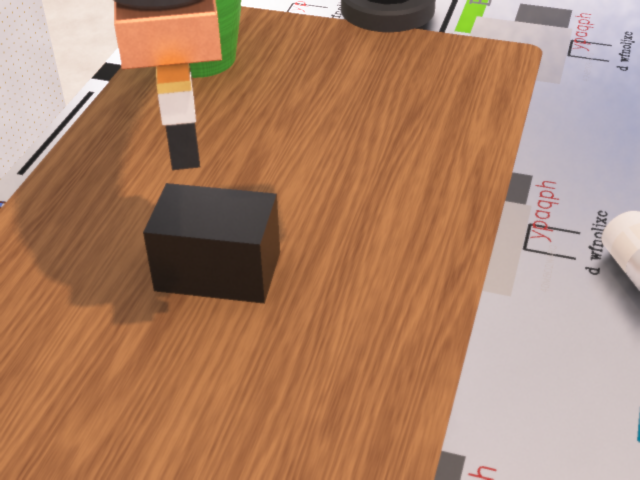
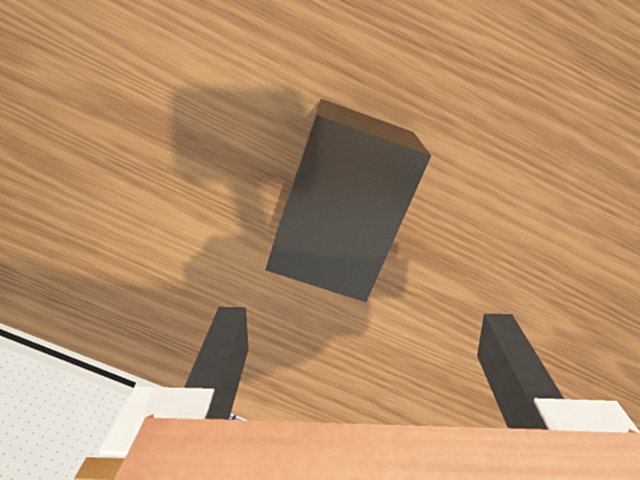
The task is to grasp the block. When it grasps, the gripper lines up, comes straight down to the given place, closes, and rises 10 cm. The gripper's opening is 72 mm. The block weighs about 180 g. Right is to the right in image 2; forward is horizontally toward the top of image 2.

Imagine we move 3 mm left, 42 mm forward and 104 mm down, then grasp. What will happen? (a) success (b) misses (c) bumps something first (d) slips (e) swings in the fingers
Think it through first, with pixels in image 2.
Open fingertips: [273, 129] and [425, 132]
Their height above the table: 21 mm
Way in: clear.
The fingers overlap it by 31 mm from their tips.
Width at the pads: 52 mm
Once gripped, the pads press on it about 5° from head-on.
Weight: about 180 g
Center of mass: [342, 197], 33 mm horizontally from the middle of where it's gripped
The pads can hold that.
Answer: a
